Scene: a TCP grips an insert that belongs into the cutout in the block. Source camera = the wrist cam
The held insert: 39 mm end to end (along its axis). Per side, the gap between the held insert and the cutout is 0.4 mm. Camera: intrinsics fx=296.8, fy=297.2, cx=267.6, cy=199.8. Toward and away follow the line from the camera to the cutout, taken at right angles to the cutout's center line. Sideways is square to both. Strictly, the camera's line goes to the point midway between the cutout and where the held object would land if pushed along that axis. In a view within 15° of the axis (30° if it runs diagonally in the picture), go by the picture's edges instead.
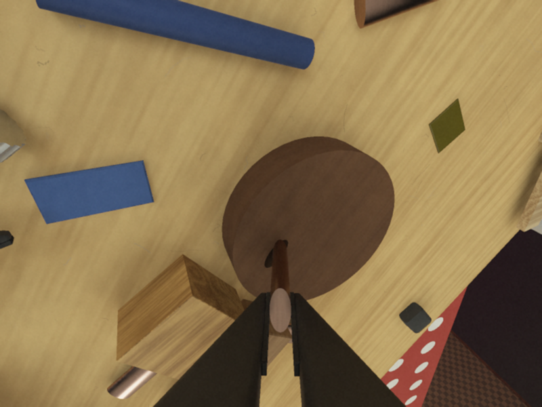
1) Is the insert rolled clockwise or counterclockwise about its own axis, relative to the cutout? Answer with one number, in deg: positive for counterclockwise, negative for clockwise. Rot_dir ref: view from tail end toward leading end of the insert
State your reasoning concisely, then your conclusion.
Across its leading end, its midline runs from (272, 255) to (287, 256)
Matched to the cutout, that would run from (273, 252) to (286, 259)
So it's rolled about 34° counterclockwise
Final answer: +34
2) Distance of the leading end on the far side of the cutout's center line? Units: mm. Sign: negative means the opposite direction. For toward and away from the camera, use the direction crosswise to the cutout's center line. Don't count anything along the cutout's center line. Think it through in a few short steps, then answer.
Leading end at (280, 255), cutout at (276, 254)
Gap along the axis ≈ 2.7 mm
Pushed straight in, it lands at (277, 252)
Its miss has a component of 0.8 px to the near side
Scale that way ≈ 1.57 px/mm
Offset = 0.8 / 1.57 = 0.5 mm
Final answer: -0.5
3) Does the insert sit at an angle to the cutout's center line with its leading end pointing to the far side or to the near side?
Far side
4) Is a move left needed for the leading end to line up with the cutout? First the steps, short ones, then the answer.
Leading end at (280, 255), cutout at (276, 254)
Gap along the axis ≈ 2.7 mm
Pushed straight in, it lands at (277, 252)
Its miss has a component of 2.2 px right
Scale that way ≈ 2.28 px/mm
Offset = 2.2 / 2.28 = 1.0 mm
Final answer: Yes
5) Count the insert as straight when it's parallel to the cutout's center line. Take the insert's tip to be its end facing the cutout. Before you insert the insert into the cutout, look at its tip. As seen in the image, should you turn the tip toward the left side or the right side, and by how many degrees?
The left side, 13 degrees
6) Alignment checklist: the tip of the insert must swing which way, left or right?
left
